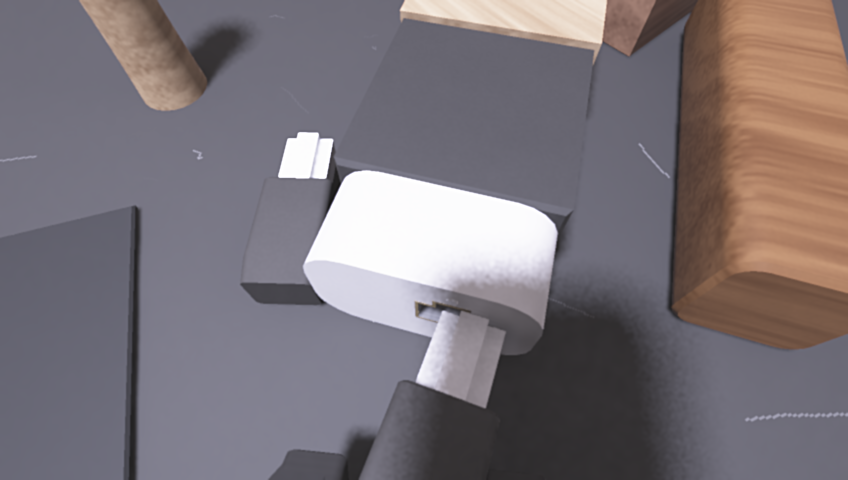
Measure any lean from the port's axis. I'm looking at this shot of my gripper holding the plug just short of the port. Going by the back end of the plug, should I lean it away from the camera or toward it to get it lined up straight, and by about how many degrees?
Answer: Away from the camera, 8°
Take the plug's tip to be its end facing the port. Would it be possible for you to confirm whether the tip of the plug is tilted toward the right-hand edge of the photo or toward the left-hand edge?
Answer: It is tilted toward the right-hand edge.
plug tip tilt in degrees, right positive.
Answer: 4
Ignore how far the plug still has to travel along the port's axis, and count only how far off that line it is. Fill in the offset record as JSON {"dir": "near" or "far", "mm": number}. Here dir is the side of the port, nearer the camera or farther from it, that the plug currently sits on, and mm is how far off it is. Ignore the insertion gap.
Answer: {"dir": "near", "mm": 0.9}
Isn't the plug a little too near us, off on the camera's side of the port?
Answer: Yes
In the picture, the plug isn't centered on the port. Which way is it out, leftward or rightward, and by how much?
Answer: Rightward, 4.4 mm
